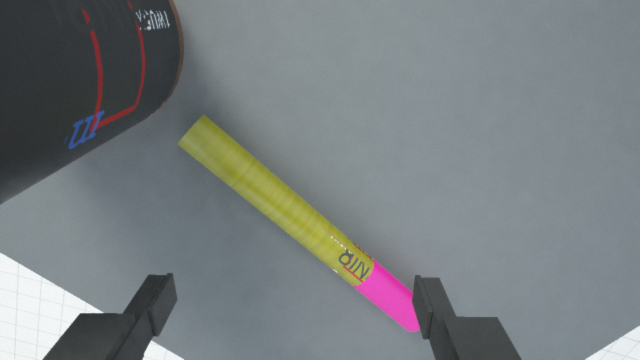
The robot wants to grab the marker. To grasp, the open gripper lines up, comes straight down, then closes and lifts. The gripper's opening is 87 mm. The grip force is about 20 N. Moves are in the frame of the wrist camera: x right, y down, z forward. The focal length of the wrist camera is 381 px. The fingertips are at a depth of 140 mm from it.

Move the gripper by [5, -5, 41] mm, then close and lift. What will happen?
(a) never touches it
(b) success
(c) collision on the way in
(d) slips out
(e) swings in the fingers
b

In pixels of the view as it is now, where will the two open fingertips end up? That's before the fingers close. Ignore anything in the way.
[219, 250] and [403, 252]

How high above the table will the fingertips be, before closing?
5 mm
